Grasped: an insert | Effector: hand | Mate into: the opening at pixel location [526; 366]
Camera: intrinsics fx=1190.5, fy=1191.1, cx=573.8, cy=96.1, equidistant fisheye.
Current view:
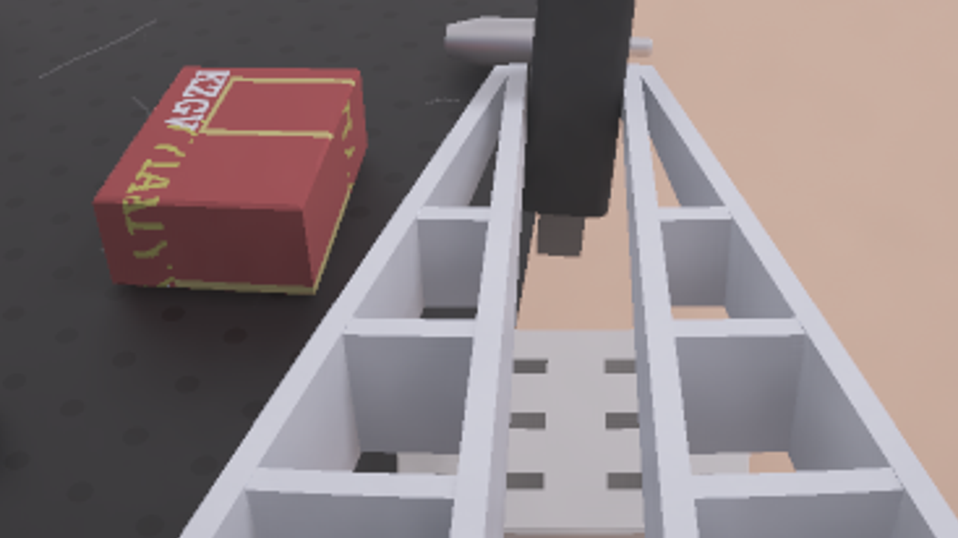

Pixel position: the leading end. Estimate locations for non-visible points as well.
(558, 249)

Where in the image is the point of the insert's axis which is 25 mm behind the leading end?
(581, 33)

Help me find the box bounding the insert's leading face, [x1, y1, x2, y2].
[535, 241, 580, 258]

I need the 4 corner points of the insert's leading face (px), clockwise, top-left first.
(536, 241), (580, 245), (580, 258), (535, 254)

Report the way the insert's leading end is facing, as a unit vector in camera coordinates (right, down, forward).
[-0.09, 0.88, 0.47]

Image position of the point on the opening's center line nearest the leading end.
(521, 192)

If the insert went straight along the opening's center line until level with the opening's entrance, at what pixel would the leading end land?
(560, 427)

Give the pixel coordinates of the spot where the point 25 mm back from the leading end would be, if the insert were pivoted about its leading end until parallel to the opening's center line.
(556, 31)

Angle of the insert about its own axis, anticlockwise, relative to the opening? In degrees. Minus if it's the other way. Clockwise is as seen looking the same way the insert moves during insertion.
0.0

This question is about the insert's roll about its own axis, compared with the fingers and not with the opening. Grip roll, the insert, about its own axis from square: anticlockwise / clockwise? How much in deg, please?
0.0 deg

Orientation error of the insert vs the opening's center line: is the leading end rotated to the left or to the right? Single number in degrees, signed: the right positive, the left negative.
-5.4

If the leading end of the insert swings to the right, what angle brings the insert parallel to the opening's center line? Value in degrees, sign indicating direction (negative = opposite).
+5.4

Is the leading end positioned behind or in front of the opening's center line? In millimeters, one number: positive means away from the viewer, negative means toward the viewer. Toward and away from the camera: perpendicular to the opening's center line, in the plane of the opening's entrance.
-11.1

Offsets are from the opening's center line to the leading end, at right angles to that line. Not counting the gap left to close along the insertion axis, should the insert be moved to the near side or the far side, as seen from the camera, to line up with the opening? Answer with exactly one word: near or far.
far

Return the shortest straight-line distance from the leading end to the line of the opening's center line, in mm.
11.7 mm
